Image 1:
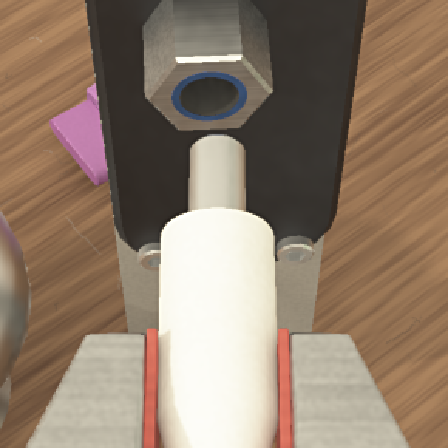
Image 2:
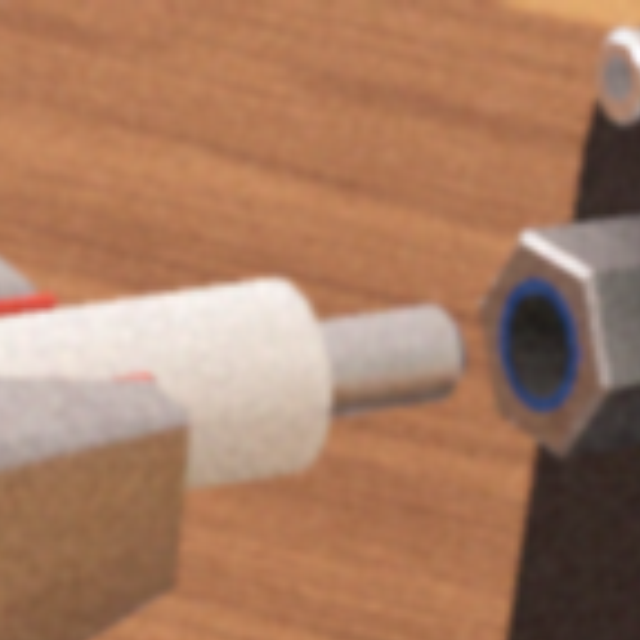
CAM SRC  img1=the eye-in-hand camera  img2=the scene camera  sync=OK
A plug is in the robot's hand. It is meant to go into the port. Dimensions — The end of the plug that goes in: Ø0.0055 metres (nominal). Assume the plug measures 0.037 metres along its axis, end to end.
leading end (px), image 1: (217, 145)
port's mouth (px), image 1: (209, 96)
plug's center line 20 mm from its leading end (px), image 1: (217, 321)
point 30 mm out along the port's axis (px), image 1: (225, 351)
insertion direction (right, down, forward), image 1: [-0.04, -0.87, 0.49]
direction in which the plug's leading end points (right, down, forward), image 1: [0.01, -0.89, 0.46]
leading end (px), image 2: (447, 351)
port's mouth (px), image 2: (538, 345)
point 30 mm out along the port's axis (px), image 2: (98, 410)
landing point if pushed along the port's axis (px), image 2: (545, 337)
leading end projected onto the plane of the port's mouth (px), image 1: (213, 92)
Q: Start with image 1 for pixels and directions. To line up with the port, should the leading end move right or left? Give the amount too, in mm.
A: 0.5 mm left
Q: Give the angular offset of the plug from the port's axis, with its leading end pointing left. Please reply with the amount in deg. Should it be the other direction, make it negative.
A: -3
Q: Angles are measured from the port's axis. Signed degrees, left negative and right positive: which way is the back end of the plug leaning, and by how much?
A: -3°
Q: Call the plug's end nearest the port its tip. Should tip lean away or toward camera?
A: away
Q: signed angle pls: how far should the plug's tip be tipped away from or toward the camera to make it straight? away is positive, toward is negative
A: +2°
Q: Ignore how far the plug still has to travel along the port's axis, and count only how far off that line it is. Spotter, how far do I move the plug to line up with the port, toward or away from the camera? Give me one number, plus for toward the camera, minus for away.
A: -0.7 mm
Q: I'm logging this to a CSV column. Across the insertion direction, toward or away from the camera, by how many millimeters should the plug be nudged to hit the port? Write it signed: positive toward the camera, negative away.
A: -0.7
